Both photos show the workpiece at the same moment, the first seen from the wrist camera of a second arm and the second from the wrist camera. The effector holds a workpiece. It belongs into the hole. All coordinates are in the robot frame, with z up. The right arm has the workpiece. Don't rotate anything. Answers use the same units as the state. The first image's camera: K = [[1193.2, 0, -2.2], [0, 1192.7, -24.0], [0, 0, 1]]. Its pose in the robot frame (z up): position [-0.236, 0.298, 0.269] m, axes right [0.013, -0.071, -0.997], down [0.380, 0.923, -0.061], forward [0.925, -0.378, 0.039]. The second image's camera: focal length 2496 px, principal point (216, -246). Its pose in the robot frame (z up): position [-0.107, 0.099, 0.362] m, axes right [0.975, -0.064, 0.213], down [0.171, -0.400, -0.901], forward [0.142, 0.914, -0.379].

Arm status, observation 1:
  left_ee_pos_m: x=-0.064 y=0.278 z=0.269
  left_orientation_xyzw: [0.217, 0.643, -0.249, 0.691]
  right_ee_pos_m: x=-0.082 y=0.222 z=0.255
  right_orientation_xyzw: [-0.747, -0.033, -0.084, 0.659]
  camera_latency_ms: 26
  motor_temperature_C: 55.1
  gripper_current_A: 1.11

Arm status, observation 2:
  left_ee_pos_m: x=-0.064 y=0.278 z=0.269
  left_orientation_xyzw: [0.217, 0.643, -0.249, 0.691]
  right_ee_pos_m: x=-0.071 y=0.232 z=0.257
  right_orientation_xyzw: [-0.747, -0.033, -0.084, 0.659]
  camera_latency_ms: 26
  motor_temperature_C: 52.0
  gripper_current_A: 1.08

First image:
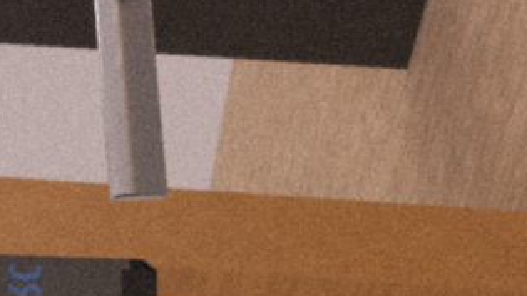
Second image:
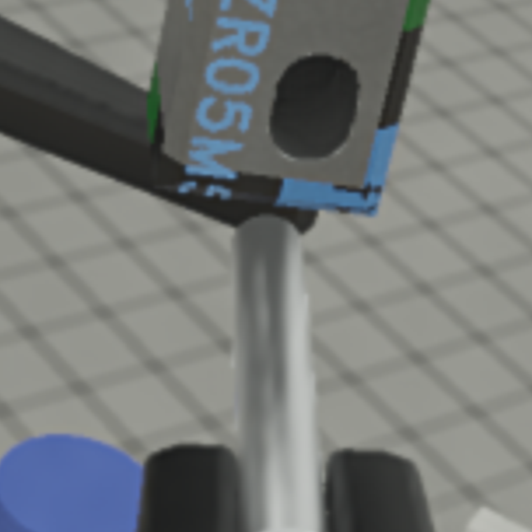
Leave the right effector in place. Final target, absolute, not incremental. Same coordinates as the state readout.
x=-0.071 y=0.232 z=0.257
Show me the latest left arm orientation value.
[0.217, 0.643, -0.249, 0.691]
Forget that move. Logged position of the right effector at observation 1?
x=-0.082 y=0.222 z=0.255
